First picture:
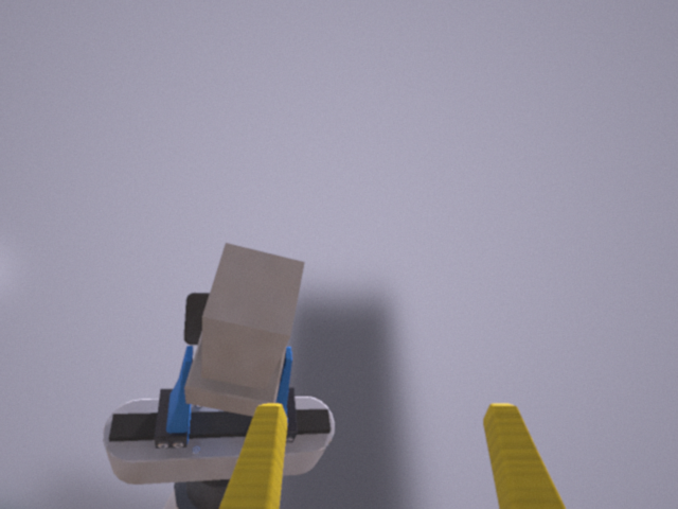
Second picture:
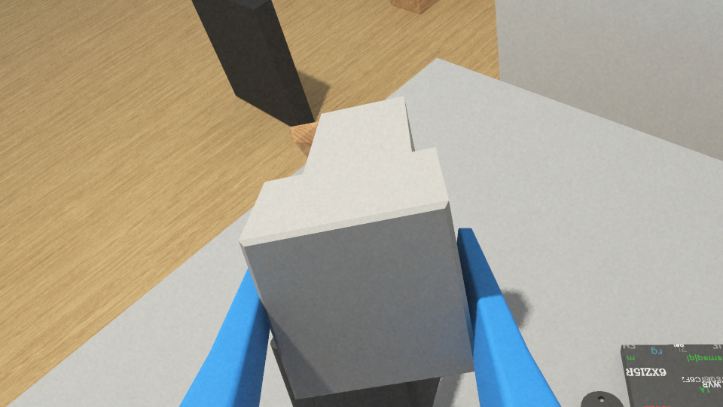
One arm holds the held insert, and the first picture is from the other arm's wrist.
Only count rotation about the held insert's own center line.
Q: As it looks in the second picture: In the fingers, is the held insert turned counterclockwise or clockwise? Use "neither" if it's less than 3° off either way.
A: Counterclockwise
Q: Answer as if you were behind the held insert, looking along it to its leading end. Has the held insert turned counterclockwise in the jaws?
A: Yes
